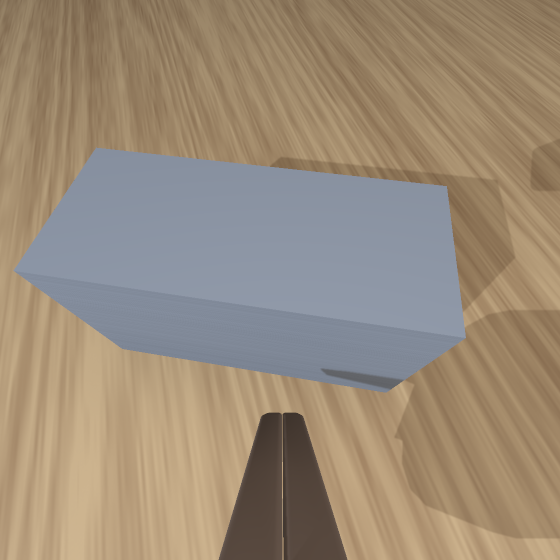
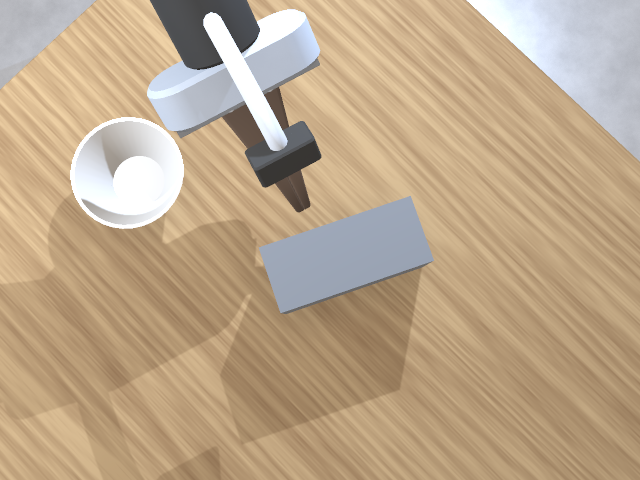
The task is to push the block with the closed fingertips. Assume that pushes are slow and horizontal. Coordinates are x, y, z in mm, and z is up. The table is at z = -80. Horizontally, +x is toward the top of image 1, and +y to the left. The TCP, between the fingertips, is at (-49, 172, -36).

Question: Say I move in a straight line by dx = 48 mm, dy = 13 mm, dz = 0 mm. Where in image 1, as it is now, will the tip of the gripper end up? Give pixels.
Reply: (250, 293)

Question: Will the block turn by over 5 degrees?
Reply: No.

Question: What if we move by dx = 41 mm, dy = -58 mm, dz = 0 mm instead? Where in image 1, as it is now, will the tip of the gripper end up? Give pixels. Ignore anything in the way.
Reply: (424, 308)

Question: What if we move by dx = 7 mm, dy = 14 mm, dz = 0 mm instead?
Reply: (242, 397)
